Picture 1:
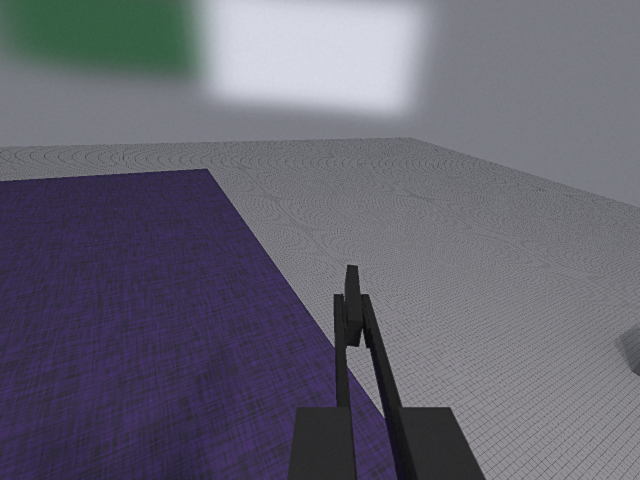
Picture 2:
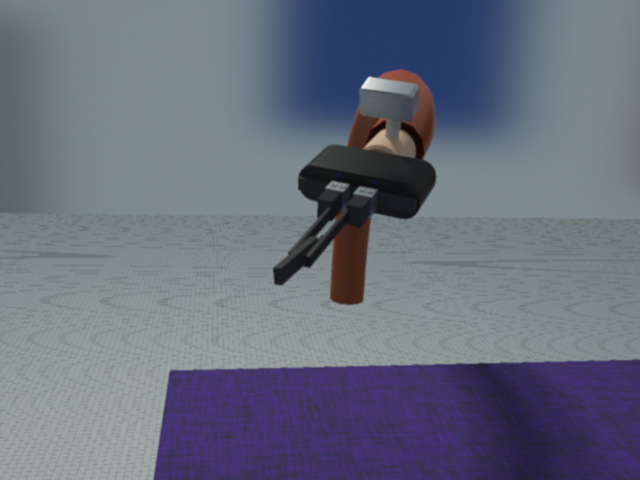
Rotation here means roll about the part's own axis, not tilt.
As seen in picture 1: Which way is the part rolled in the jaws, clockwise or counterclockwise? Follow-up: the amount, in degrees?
7 degrees clockwise
